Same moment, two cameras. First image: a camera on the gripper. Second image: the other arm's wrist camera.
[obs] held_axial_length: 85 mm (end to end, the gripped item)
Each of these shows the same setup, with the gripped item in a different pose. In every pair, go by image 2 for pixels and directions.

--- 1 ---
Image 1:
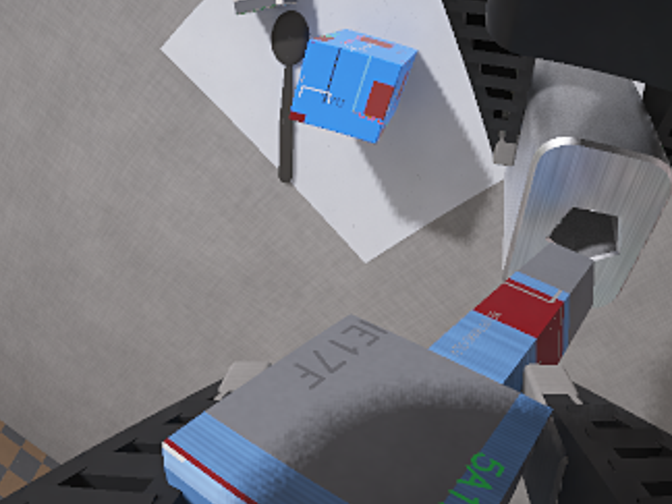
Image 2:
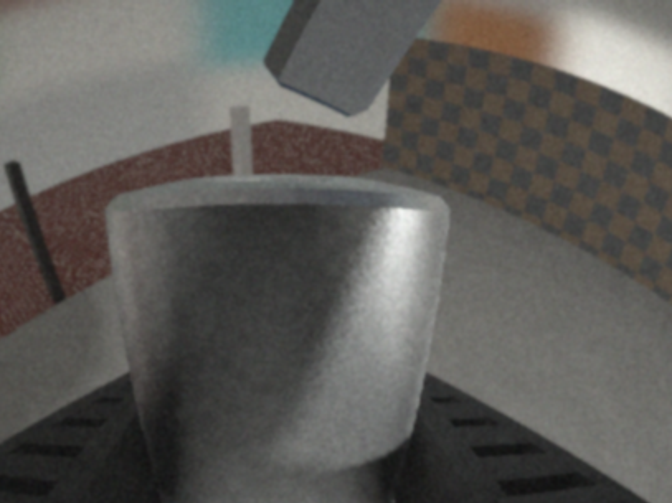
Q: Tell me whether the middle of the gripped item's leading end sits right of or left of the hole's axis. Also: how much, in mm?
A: 5.4 mm right

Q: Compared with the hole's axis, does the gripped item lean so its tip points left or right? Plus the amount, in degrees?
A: 24.5° left

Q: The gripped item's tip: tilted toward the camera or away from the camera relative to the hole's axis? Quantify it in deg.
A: 23.9° away

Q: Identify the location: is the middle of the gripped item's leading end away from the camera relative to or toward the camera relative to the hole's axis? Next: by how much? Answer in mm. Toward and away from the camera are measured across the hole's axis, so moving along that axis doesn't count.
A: 2.2 mm away

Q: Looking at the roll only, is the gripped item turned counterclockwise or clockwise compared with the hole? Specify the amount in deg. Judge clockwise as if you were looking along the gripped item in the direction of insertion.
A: 0.0°
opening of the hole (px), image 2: [269, 178]

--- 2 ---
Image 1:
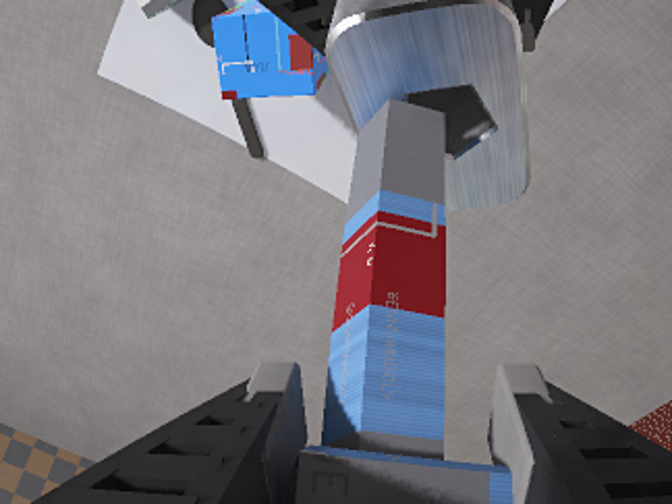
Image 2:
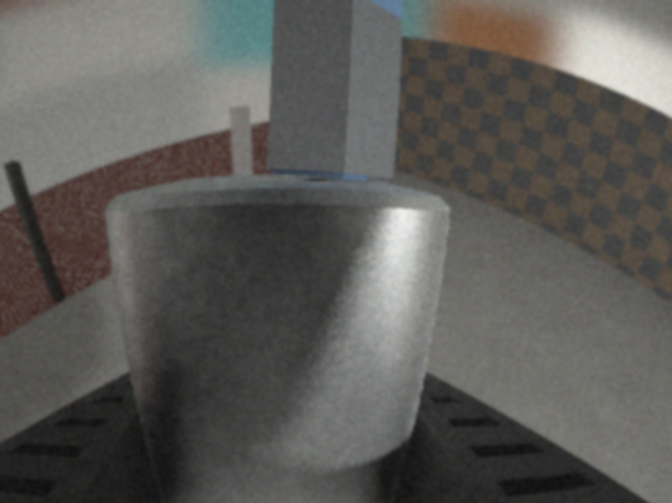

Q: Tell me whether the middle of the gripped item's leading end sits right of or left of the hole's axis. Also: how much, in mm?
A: 7.0 mm right

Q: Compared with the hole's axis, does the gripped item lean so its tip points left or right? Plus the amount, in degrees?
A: 2.0° left

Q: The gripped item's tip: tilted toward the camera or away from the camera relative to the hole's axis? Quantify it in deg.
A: 0.4° toward

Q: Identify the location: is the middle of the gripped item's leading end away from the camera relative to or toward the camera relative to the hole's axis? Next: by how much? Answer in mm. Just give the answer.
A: 0.4 mm away
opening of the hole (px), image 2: [269, 178]
